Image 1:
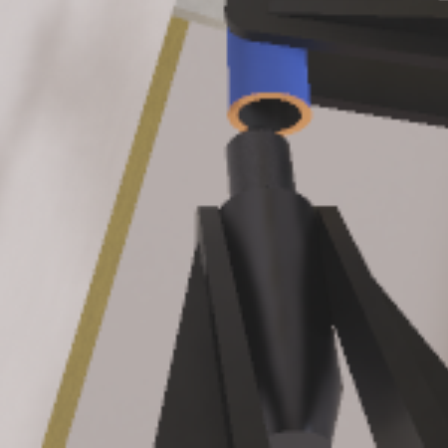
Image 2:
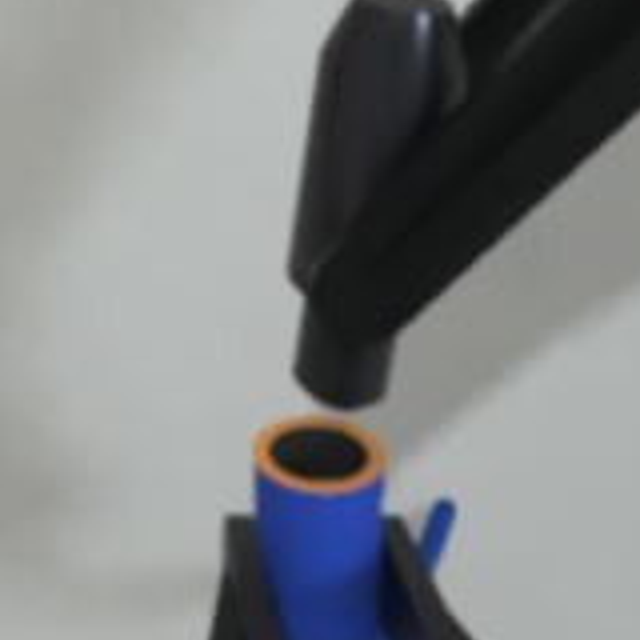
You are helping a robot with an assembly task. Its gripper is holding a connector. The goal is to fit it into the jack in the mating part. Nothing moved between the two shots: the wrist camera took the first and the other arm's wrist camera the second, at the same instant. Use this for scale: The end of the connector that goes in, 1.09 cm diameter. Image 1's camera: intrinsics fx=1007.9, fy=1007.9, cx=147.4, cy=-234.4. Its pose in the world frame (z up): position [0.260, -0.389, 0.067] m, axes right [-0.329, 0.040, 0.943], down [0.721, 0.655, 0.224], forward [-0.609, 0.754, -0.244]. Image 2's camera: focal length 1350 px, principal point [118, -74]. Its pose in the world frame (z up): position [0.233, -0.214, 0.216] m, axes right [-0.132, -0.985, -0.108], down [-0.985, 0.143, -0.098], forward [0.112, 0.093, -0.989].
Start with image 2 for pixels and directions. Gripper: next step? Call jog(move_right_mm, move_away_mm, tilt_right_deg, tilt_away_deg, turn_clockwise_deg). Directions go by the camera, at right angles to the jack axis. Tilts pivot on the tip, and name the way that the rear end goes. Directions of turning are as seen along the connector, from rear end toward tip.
jog(-2.0, -2.8, -7, 3, 0)
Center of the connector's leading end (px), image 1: [256, 141]
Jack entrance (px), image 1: [269, 115]
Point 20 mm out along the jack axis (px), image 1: [275, 228]
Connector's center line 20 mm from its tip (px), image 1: [269, 253]
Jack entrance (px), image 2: [318, 453]
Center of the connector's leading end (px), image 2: [337, 391]
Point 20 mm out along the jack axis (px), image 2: [320, 288]
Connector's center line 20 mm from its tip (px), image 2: [364, 231]
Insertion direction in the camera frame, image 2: [0.02, 0.98, 0.19]
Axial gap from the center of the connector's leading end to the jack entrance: 6.2 mm
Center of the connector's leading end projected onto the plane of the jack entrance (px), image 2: [337, 440]
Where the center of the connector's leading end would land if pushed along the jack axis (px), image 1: [255, 108]
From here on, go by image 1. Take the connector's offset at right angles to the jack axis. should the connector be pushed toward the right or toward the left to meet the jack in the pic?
toward the right
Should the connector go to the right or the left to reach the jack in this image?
The right
